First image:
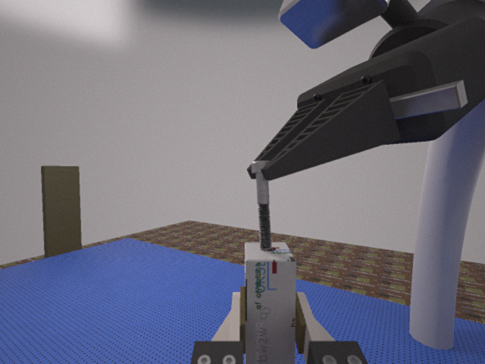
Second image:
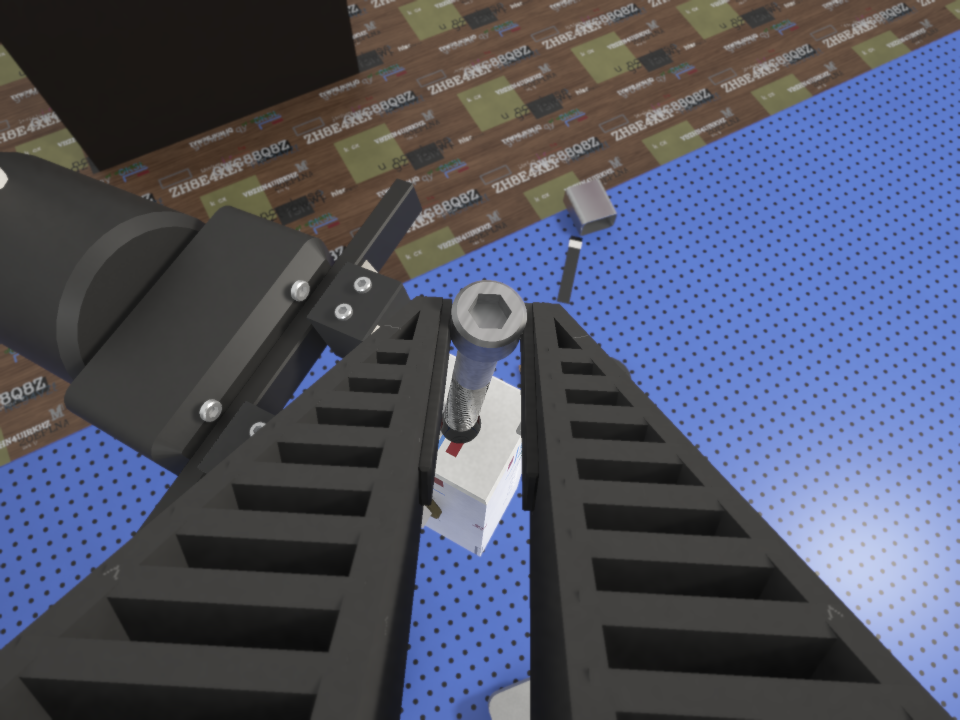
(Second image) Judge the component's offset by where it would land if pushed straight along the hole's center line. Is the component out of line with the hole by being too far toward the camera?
No

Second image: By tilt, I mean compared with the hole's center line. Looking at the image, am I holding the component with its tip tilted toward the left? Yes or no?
Yes

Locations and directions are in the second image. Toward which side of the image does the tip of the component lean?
Left

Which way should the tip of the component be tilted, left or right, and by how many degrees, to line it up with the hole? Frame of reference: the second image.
Right, 6 degrees
